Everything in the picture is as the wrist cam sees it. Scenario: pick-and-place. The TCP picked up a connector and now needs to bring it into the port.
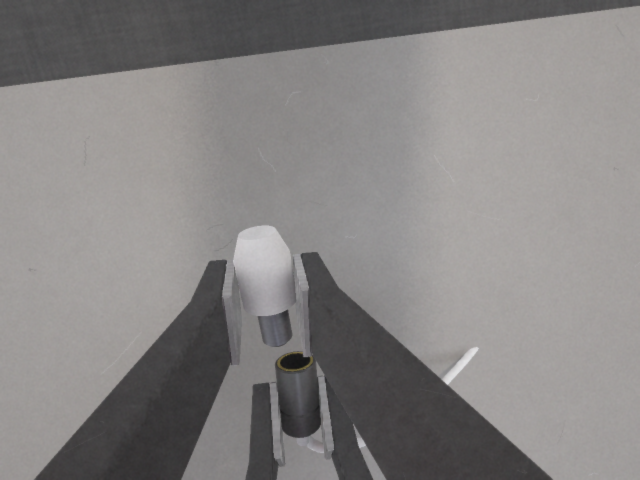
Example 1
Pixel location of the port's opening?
(295, 361)
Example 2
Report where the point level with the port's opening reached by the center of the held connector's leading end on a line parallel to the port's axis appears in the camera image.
(281, 367)
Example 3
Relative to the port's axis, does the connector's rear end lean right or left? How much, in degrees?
4° left
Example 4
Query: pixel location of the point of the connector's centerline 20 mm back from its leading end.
(266, 282)
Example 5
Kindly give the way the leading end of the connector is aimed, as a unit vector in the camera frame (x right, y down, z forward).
[0.12, 0.92, 0.38]
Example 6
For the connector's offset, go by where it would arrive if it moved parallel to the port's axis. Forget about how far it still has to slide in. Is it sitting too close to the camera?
Yes
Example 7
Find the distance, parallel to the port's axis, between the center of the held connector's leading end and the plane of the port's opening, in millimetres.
9.1 mm
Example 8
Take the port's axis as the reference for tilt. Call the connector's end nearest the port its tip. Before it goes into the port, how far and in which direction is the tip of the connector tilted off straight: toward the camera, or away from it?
8° away from the camera
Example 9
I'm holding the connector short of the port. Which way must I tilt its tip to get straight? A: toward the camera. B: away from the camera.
A
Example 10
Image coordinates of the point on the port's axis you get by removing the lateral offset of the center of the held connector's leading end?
(292, 335)
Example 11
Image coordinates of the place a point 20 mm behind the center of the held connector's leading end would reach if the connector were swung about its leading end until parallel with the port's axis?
(271, 278)
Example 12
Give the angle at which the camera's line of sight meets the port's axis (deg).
60
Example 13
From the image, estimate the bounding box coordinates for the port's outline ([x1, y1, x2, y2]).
[280, 353, 310, 369]
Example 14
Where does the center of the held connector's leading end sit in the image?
(278, 340)
